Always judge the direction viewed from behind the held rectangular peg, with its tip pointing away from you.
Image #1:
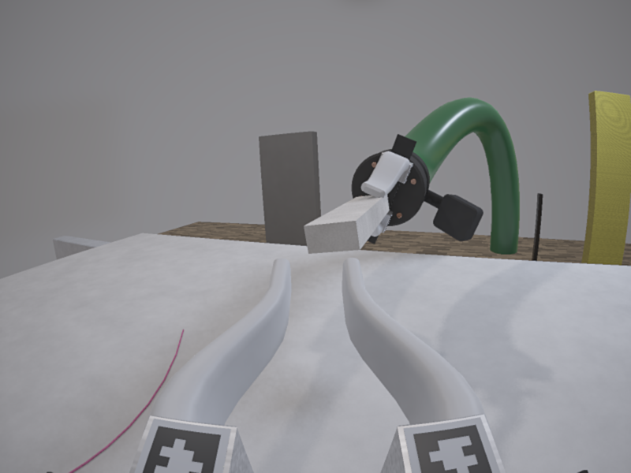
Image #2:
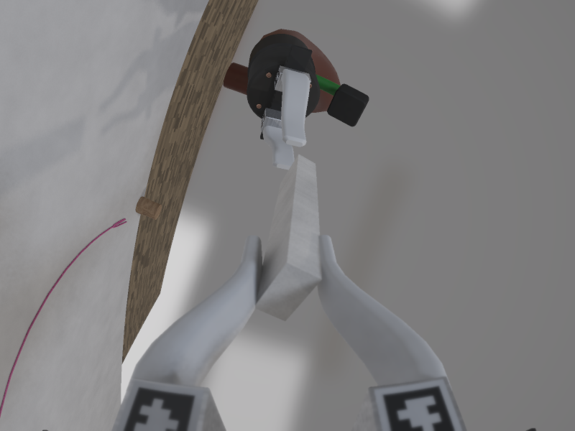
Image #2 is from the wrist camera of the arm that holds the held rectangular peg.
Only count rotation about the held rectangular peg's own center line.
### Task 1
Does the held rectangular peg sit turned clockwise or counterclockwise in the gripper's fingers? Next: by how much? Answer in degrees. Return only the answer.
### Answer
Clockwise, 30°
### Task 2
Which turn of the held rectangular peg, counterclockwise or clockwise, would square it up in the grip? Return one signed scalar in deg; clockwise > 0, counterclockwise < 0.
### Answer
-30
